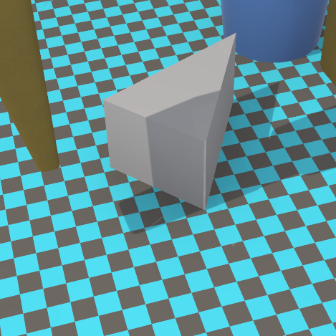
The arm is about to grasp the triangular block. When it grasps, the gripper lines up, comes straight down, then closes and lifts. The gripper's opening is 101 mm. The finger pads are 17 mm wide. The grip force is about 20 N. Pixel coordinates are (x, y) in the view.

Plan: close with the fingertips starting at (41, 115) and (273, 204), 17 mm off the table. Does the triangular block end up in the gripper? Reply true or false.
true
